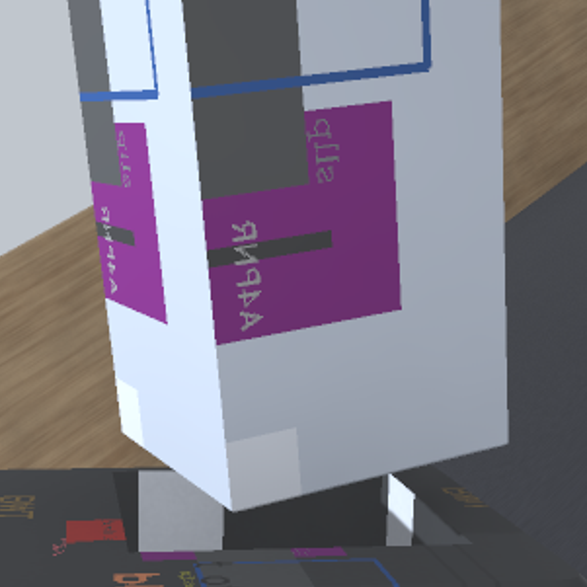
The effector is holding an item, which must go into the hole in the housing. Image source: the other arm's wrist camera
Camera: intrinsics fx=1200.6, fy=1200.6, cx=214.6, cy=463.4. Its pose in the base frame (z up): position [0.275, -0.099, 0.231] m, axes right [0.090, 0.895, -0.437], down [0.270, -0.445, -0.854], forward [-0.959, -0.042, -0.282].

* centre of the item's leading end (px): [303, 439]
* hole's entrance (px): [273, 503]
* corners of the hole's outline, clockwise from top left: [112, 471], [382, 467], [473, 544], [128, 552]
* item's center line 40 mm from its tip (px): [277, 101]
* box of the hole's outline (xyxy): [112, 467, 473, 552]
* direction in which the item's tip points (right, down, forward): [0.10, 0.94, 0.32]
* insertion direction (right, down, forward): [-0.01, 0.98, 0.22]
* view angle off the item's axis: 72°
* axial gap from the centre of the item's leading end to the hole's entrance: 6.1 mm
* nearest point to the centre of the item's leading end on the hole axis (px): [274, 453]
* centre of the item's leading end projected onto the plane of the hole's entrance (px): [301, 488]
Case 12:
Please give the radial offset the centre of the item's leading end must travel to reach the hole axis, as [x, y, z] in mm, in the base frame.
[7.6, -3.9, 2.5]
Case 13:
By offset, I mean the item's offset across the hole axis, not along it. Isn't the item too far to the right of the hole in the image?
Yes
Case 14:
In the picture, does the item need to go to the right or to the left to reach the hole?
It needs to go to the left.
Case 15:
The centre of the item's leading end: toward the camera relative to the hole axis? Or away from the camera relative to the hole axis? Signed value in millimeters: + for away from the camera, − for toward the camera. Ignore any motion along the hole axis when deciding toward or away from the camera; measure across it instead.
8.3
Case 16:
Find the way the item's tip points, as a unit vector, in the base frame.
[-0.04, -0.35, -0.94]
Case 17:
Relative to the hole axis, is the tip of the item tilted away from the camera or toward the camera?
away
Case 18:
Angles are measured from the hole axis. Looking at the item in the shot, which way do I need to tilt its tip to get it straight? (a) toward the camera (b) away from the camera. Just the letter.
a
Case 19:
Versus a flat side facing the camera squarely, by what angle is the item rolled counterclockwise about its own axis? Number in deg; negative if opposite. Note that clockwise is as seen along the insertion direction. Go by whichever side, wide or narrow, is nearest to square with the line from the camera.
26
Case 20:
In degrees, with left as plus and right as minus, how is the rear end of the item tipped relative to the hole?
+6°
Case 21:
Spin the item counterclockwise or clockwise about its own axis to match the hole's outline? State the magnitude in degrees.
clockwise, 16°
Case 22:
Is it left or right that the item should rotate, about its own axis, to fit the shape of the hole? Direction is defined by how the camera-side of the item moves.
left
